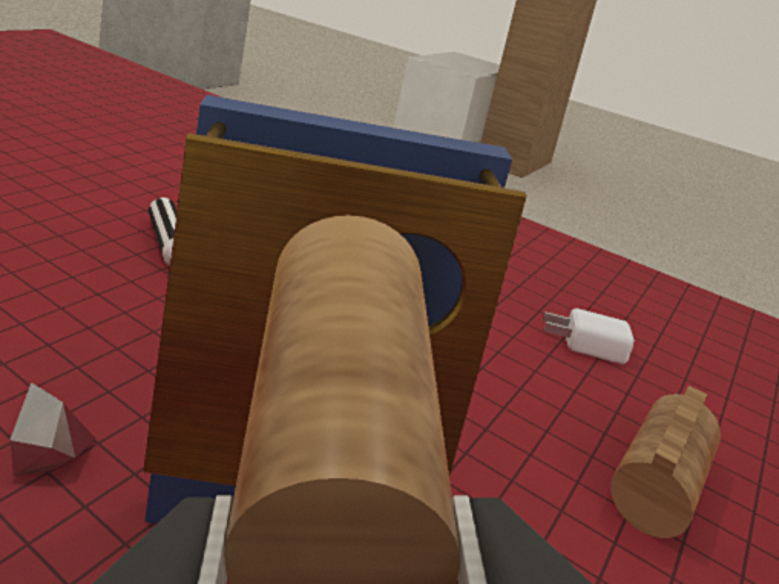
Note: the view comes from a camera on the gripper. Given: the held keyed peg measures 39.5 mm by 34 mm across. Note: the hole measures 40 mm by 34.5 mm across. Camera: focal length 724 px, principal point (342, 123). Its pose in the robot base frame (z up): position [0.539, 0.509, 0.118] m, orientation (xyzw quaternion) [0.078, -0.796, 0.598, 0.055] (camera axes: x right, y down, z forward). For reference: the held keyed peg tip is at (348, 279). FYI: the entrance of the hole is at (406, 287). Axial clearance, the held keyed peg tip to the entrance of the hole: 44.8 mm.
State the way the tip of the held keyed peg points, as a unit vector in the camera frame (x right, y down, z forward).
[0.02, -0.38, 0.92]
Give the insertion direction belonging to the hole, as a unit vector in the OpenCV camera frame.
[0.00, -0.28, 0.96]
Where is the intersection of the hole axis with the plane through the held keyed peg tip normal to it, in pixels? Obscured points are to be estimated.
(422, 378)
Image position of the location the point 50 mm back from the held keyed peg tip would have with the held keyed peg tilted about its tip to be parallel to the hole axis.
(350, 424)
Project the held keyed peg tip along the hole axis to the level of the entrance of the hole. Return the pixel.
(347, 204)
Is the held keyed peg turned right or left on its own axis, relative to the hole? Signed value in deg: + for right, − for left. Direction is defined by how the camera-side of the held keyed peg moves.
-10.4
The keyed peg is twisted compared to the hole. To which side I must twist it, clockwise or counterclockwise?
Clockwise
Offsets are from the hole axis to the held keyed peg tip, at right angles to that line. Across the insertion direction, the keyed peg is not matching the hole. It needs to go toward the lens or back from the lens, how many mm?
Back from the lens, 29.1 mm.
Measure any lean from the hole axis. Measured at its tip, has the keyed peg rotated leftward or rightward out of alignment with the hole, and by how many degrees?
Rightward, 1.8°
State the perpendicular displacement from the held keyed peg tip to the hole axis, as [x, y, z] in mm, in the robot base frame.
[-22.8, -1.4, -23.6]
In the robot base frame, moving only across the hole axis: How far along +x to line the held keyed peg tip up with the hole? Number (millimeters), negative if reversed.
-22.8
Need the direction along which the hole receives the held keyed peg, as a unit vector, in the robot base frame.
[0.06, -1.00, 0.00]
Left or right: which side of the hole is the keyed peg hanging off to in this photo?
left
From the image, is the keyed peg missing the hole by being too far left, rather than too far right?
Yes
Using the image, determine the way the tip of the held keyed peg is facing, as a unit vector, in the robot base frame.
[0.06, -0.99, 0.10]
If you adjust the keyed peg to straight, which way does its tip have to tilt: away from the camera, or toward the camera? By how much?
Away from the camera, 5.7 degrees
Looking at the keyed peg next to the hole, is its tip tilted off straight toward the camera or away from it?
Its tip is tilted off toward the camera.
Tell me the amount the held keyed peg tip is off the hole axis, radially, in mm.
32.8 mm
